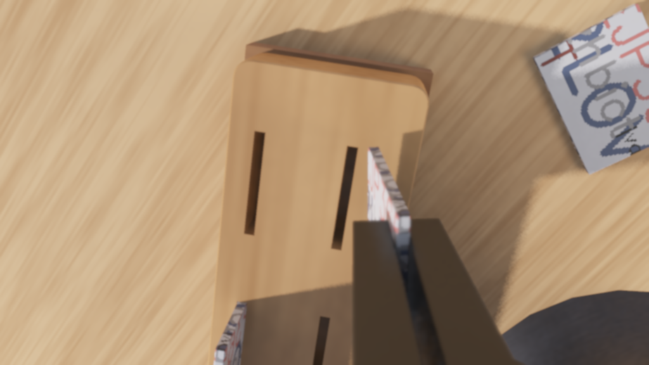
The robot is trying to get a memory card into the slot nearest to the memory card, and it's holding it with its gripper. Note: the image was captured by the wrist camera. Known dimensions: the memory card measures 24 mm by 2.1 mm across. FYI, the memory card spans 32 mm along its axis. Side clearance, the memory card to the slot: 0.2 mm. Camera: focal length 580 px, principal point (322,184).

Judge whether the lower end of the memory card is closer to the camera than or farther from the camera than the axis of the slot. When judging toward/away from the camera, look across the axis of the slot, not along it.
Closer

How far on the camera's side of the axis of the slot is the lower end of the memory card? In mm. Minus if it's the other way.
2

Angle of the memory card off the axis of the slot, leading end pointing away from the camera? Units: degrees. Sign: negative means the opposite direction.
-4

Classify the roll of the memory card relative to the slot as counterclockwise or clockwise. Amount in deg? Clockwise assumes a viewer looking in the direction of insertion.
Counterclockwise, 9°

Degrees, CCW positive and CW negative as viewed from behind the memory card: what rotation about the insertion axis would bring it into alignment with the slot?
-9°

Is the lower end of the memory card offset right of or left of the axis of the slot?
Right

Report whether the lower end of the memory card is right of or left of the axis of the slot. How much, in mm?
Right, 6 mm

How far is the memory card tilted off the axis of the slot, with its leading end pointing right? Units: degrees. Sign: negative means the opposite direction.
-10

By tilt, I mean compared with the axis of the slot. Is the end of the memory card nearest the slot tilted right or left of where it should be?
left
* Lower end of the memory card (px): (372,200)
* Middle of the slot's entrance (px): (344,199)
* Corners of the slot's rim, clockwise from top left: (347,145), (358,147), (341,250), (330,248)
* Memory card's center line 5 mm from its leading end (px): (376,210)
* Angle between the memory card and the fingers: 4°
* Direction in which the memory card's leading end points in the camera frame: [-0.07, -0.39, 0.92]
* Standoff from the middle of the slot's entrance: 3 mm
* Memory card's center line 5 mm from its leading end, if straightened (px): (372,208)
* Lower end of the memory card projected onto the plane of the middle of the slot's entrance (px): (373,194)
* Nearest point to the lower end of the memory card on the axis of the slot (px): (343,205)
